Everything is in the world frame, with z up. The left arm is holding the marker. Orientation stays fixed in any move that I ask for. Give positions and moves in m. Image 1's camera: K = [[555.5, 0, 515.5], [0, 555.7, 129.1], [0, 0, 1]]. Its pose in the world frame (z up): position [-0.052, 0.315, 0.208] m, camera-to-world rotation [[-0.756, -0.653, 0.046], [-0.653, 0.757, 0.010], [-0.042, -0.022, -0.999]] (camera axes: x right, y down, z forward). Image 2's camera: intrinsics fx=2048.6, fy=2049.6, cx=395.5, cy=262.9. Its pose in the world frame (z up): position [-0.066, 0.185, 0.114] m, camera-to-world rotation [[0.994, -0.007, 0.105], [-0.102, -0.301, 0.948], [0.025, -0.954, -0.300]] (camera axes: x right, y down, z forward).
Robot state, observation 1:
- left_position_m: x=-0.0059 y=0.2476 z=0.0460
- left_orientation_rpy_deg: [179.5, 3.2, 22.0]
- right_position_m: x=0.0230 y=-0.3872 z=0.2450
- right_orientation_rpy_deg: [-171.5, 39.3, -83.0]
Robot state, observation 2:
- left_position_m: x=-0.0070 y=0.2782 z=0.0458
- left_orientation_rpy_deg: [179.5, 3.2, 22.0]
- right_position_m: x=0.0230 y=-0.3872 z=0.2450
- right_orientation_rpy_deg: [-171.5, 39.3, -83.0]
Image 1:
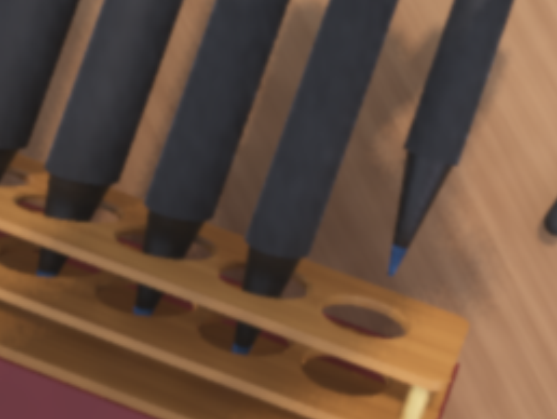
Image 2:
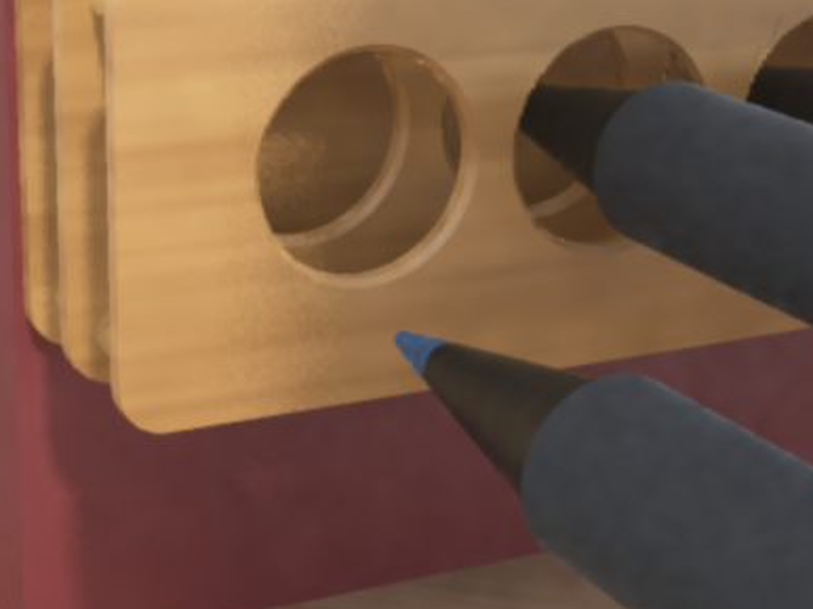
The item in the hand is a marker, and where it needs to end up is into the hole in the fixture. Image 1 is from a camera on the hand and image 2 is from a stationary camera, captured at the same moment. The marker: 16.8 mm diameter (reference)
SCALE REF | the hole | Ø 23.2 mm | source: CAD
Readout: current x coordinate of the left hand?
-0.0070
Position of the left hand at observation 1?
x=-0.0059 y=0.2476 z=0.0460
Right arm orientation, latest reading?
[-171.5, 39.3, -83.0]
